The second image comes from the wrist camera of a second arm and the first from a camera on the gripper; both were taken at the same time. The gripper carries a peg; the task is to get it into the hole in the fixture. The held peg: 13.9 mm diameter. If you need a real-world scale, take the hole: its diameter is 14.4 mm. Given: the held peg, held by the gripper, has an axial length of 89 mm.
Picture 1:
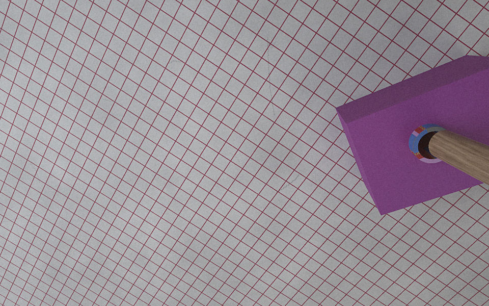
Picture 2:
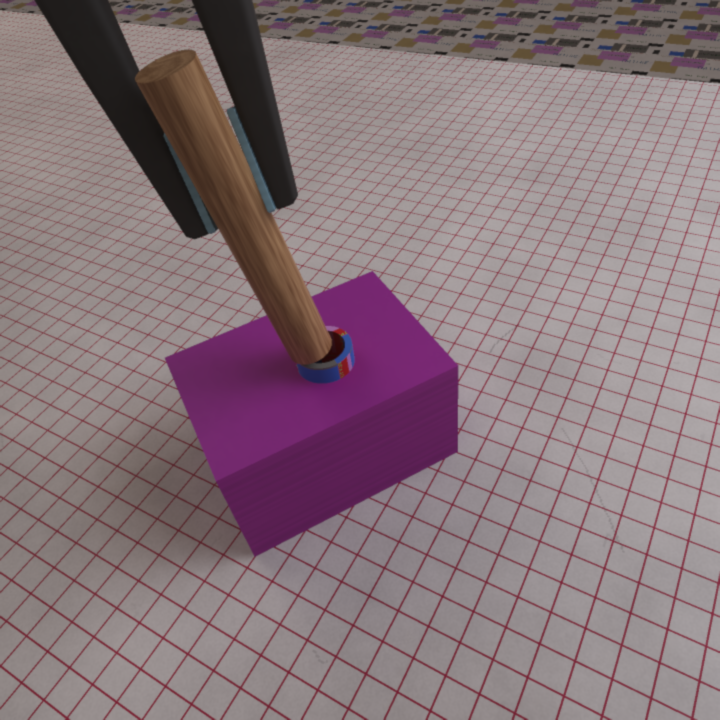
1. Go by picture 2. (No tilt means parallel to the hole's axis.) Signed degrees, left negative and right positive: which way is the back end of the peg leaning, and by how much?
-10°
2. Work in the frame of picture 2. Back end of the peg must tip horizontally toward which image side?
Right
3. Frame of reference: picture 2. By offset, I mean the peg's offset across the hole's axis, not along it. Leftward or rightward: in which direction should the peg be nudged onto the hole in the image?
Rightward
